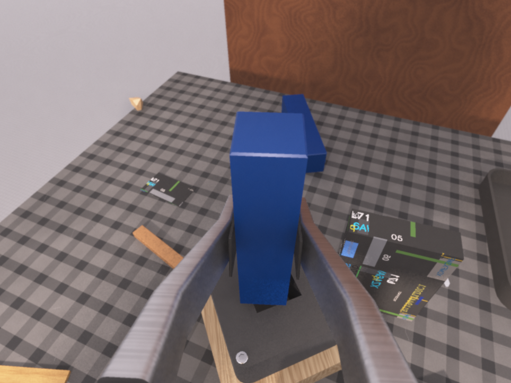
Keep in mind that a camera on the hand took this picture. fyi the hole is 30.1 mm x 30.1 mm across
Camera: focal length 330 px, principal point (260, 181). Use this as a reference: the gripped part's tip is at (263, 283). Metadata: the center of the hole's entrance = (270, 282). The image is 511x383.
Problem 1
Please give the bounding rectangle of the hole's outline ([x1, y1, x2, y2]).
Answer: [240, 255, 301, 313]
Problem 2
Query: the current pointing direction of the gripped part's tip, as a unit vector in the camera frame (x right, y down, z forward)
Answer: [-0.01, 0.71, 0.70]
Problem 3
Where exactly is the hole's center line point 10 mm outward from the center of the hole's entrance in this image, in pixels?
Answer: (270, 275)
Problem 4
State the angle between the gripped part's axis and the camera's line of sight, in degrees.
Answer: 28
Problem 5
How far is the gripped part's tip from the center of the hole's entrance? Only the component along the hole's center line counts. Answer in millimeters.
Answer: 1.8 mm
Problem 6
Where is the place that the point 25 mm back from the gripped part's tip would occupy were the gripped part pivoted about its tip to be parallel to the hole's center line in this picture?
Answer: (263, 263)
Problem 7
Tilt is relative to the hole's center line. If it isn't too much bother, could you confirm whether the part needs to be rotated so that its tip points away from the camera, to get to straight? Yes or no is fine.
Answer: Yes
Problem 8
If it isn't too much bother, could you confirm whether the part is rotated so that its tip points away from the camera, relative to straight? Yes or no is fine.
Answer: No
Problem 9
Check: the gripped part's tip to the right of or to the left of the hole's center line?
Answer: left
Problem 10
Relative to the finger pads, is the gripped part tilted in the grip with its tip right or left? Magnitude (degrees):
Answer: 0°
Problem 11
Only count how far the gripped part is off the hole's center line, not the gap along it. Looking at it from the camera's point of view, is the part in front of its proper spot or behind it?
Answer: front
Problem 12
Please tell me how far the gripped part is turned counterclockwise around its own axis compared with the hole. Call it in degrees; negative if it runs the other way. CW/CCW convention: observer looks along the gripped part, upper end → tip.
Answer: -24
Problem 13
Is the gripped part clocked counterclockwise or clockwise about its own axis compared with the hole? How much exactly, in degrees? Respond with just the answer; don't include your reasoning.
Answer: 24° clockwise
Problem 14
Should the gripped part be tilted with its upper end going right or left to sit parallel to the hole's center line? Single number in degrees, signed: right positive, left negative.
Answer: -1
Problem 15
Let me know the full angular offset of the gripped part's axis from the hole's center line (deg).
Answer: 2
